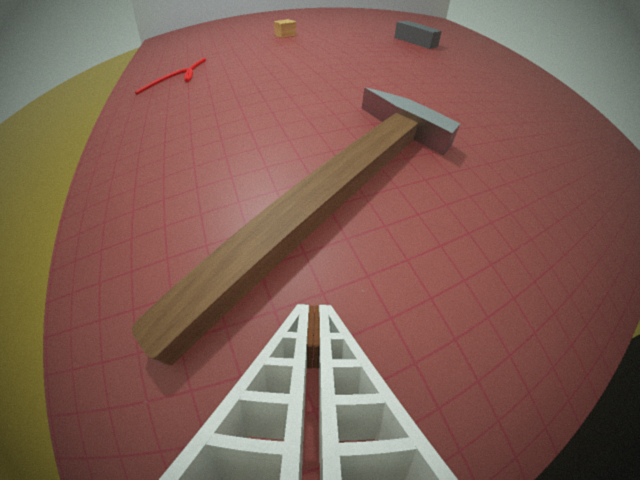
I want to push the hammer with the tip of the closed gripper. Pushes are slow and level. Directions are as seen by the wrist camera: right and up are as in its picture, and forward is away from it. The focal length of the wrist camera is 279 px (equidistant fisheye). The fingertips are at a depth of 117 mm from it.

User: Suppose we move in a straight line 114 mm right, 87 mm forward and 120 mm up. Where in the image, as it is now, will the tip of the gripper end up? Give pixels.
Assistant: [452, 136]

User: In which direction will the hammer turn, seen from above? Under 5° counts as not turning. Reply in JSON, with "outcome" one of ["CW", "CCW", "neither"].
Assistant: {"outcome": "CCW"}

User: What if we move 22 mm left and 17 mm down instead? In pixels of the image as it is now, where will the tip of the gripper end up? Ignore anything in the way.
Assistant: [264, 349]

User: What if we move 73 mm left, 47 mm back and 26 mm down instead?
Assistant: [113, 400]

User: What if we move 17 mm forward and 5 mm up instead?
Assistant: [314, 296]
